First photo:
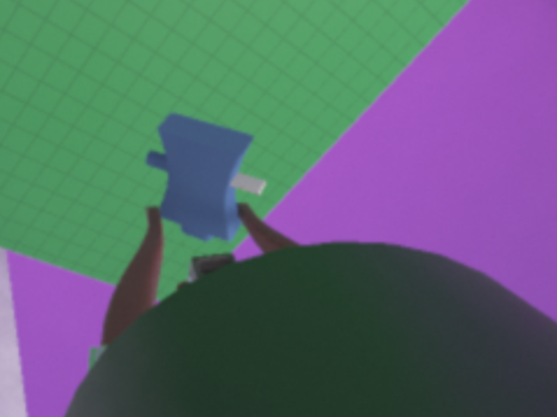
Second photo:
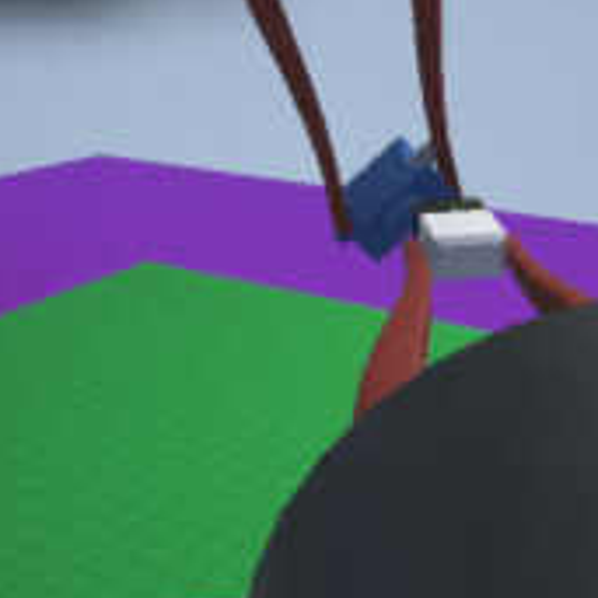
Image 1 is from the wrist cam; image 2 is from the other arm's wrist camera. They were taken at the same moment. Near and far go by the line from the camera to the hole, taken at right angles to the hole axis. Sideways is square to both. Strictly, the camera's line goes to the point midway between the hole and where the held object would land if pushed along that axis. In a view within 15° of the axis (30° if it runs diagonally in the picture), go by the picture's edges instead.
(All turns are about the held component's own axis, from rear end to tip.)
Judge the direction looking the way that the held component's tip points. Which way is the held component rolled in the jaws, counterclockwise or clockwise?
Clockwise
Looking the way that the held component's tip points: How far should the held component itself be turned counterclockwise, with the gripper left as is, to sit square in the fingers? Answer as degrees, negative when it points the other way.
+31
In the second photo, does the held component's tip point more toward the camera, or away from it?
Toward
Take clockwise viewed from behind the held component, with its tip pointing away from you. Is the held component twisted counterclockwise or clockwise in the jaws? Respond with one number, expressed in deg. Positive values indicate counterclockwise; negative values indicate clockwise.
-31
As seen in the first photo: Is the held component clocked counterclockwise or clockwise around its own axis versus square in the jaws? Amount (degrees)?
31° clockwise
